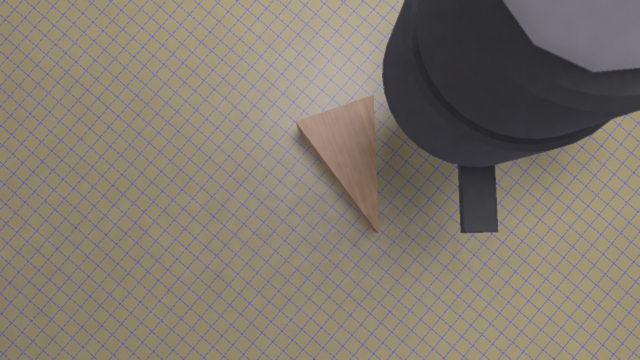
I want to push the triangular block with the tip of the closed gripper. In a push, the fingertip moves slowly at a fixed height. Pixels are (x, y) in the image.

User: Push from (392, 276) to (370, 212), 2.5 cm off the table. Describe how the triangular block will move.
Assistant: It slides along with almost no turn.
